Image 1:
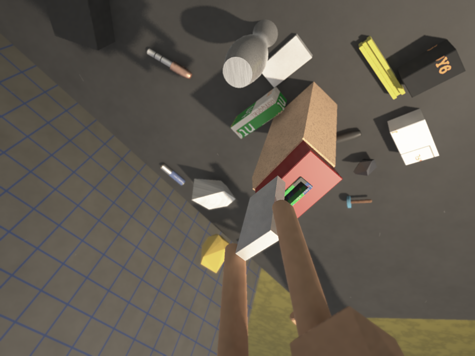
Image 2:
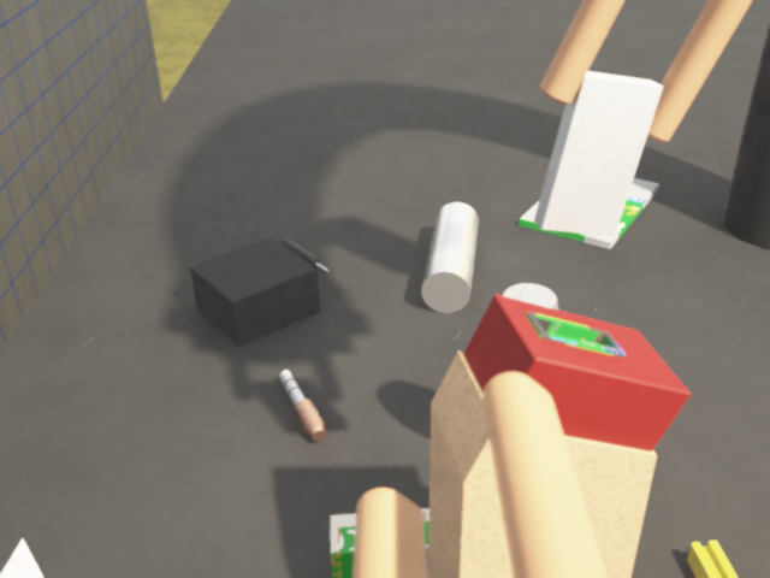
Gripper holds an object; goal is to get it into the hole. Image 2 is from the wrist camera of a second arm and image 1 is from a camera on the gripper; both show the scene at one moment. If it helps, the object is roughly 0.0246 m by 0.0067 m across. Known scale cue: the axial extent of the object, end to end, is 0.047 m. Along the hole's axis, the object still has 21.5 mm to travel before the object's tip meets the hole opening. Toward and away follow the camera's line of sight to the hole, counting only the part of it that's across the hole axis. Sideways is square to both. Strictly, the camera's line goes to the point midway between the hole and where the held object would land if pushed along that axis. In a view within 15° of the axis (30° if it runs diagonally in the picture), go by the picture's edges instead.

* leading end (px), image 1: (267, 190)
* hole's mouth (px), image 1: (291, 196)
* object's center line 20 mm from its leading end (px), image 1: (263, 210)
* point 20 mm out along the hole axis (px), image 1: (296, 211)
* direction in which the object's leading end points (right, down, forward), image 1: [0.20, -0.53, 0.83]
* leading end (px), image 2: (574, 228)
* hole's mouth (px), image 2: (576, 332)
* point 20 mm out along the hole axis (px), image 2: (610, 275)
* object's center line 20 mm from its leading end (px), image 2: (592, 167)
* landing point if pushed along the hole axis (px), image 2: (542, 286)
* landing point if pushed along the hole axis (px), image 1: (264, 175)

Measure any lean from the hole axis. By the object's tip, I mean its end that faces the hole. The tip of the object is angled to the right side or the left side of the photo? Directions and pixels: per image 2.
It is angled to the right side.

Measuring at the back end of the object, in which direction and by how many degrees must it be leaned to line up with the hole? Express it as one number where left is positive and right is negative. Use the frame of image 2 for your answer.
-11.4°

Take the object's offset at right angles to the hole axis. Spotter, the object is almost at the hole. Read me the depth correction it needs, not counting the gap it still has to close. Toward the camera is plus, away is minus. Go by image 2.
+20.8 mm

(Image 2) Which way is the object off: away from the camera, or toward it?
away

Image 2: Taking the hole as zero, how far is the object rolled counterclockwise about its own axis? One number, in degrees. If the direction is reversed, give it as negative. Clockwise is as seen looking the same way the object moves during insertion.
-1.5
